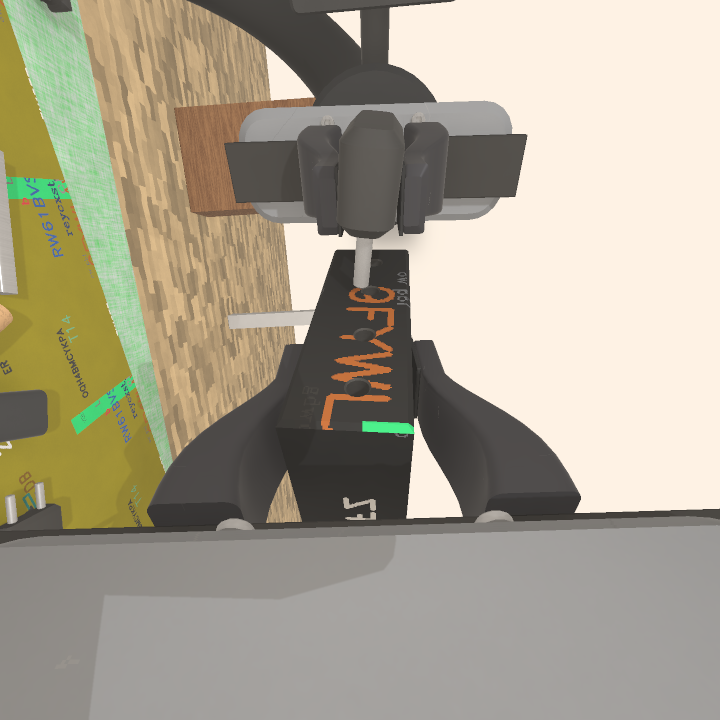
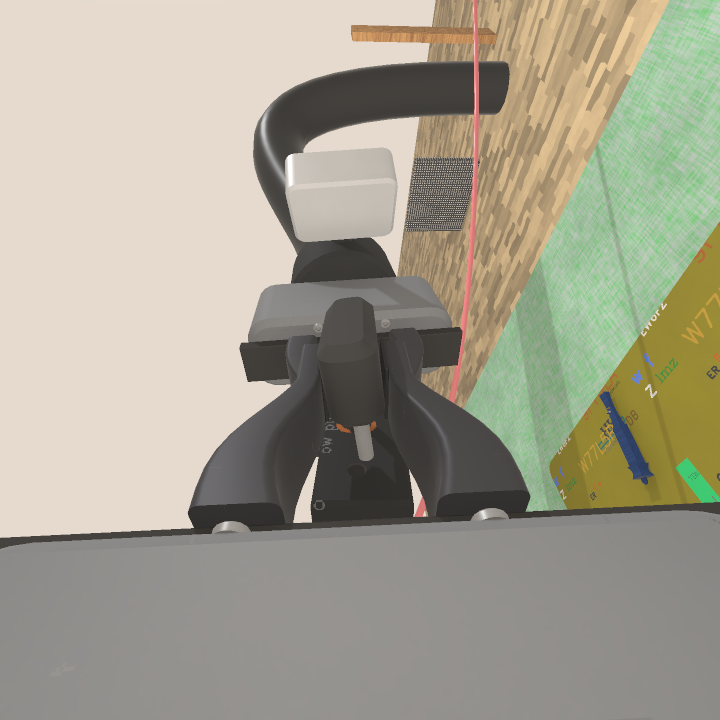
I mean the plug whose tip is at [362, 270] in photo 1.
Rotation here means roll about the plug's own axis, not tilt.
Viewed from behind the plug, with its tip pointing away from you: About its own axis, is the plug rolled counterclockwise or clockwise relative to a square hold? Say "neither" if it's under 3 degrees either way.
neither

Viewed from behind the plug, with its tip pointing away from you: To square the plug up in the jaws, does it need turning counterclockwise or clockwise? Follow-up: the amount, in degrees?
2 degrees counterclockwise

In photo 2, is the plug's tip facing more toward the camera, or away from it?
Away

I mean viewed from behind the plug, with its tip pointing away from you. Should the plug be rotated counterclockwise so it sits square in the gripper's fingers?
Yes
